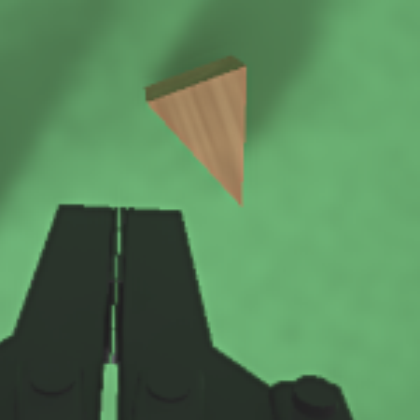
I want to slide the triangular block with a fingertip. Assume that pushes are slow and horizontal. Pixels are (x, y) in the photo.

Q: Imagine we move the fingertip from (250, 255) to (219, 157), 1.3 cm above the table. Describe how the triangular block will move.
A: It slides along with almost no turn.
